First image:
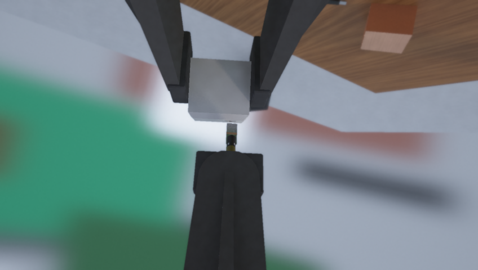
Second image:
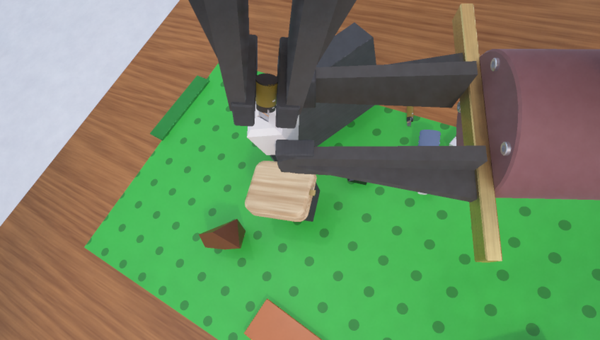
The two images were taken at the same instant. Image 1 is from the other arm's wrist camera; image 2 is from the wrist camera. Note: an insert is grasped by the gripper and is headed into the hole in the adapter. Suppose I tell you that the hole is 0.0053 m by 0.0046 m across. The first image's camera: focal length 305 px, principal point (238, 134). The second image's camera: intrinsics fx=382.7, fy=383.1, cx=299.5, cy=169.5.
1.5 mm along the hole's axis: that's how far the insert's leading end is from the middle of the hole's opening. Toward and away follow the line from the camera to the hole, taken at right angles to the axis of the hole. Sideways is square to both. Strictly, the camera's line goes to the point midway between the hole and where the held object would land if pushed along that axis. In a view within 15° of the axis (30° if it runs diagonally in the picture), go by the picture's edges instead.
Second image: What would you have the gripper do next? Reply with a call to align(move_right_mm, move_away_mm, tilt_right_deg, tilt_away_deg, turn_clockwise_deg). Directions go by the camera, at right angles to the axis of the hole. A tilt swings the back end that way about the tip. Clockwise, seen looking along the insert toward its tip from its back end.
align(-0.1, 1.2, -17, 13, -1)
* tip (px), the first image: (231, 124)
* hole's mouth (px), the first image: (229, 121)
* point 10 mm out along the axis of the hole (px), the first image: (228, 145)
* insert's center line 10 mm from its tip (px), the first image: (230, 146)
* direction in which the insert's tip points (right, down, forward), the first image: [0.02, -0.90, 0.44]
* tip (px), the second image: (265, 115)
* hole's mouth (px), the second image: (264, 115)
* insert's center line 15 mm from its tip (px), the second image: (266, 97)
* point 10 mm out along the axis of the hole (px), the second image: (255, 104)
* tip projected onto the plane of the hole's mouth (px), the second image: (266, 117)
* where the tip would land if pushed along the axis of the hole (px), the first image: (231, 121)
